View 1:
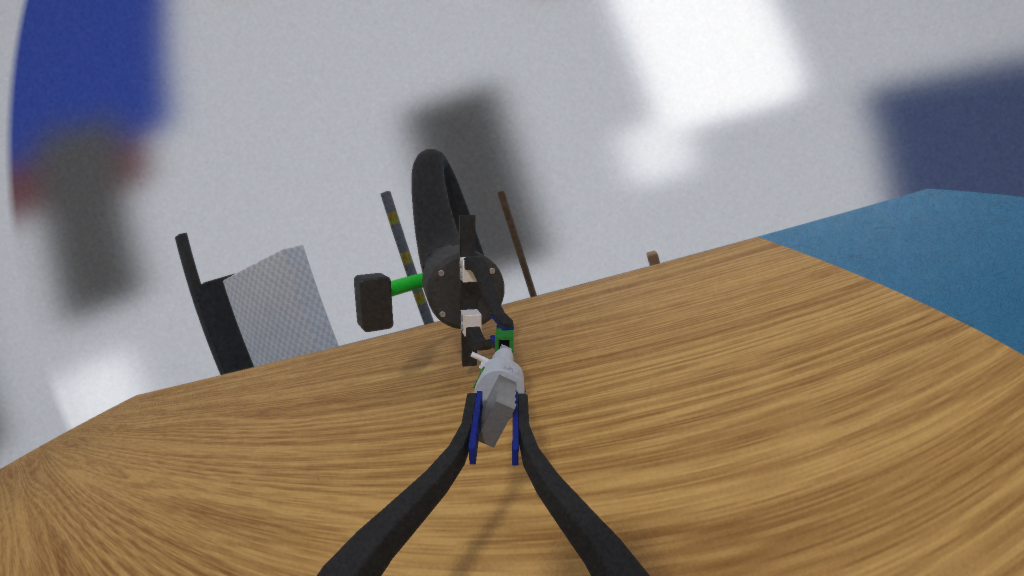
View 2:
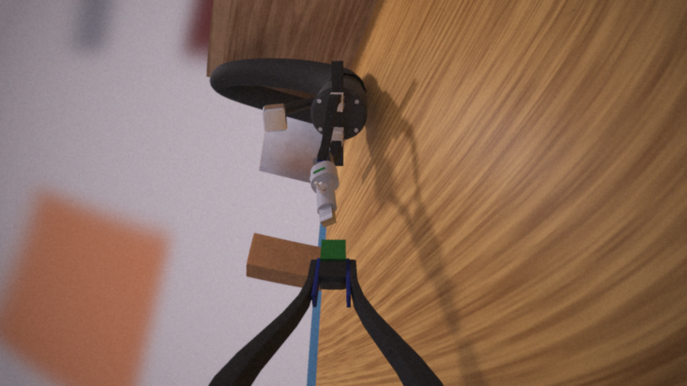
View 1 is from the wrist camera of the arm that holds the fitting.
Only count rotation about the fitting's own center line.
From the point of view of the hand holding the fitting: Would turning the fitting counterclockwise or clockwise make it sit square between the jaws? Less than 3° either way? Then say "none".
counterclockwise
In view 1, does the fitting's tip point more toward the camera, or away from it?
away
